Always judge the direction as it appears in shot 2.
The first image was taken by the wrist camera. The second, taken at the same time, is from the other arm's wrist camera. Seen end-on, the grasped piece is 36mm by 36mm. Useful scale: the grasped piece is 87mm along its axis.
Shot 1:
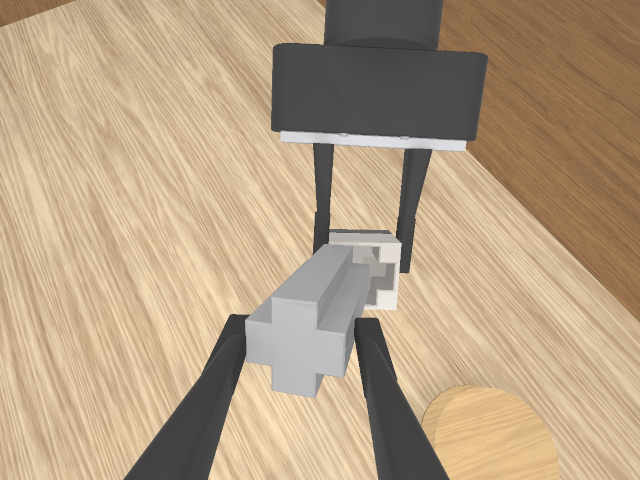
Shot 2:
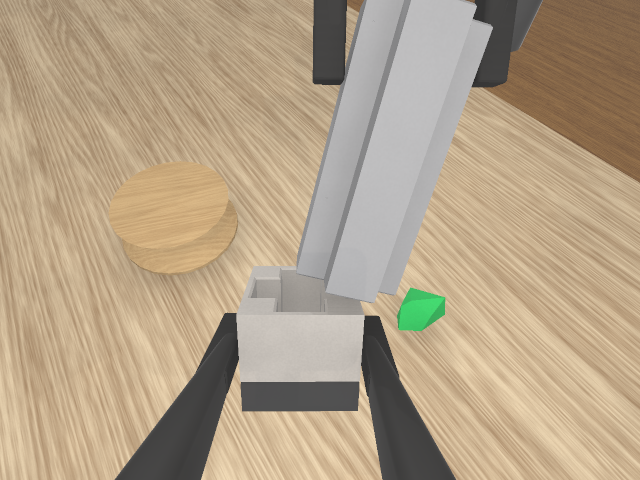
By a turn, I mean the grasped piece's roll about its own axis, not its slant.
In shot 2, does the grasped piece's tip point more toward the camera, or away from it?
away
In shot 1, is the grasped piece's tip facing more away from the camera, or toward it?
away
